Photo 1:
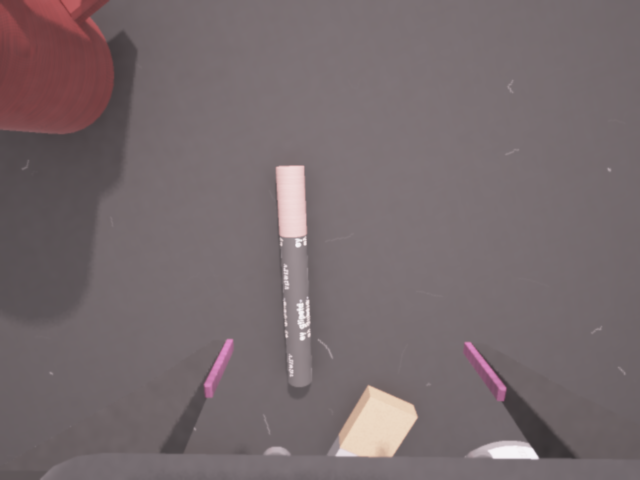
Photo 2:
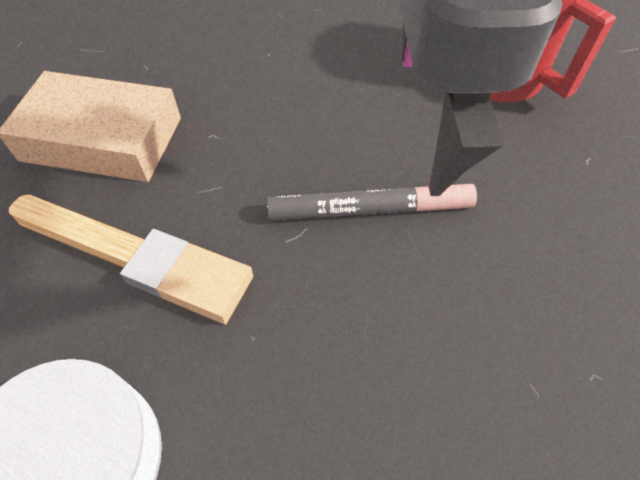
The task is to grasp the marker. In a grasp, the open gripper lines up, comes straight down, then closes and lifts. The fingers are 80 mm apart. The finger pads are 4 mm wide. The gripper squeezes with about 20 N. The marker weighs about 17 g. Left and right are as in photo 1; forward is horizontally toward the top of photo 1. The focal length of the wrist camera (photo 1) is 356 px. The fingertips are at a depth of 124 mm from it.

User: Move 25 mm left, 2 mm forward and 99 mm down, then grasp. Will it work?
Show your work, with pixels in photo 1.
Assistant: Open fingertips: [232, 257] and [361, 259]
Their height above the table: 7 mm
Way in: clear.
The fingers overlap it by 9 mm from their tips.
Width at the pads: 15 mm
Once gripped, the pads press on it head-on.
Weight: about 17 g
Center of mass: [295, 280], 14 mm horizontally from the middle of where it's gripped
The pads can hold that.
Answer: Yes
